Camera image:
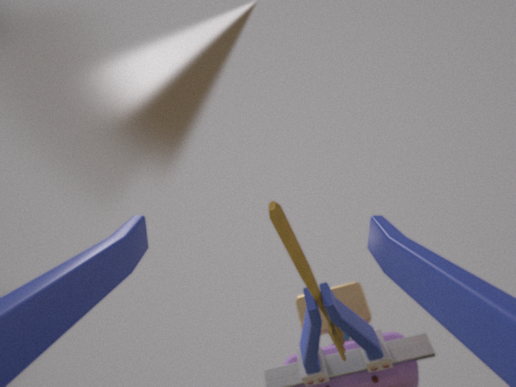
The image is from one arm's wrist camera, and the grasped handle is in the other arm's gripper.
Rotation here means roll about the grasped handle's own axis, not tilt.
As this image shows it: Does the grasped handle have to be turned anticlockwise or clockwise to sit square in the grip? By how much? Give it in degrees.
10 degrees anticlockwise
